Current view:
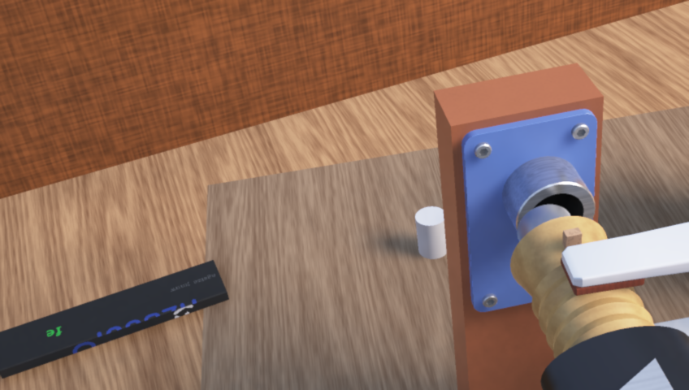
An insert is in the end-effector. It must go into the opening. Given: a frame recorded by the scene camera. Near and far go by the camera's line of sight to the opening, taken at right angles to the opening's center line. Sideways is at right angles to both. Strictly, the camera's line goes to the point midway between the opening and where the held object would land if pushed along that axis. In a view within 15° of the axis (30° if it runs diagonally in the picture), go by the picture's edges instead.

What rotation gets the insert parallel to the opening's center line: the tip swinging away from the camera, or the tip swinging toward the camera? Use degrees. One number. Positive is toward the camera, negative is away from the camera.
-2
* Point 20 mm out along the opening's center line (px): (580,259)
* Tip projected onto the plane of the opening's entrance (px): (538,217)

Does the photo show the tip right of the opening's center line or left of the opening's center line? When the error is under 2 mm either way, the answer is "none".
Left
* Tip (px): (543,225)
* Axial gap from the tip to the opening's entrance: 4 mm

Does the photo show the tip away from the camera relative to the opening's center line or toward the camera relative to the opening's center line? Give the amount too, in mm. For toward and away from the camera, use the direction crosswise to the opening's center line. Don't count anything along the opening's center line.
Toward, 3 mm

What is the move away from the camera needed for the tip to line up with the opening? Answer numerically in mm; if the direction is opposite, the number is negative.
+3
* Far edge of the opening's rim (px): (566,235)
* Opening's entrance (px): (556,216)
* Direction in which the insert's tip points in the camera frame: [-0.16, -0.60, 0.78]
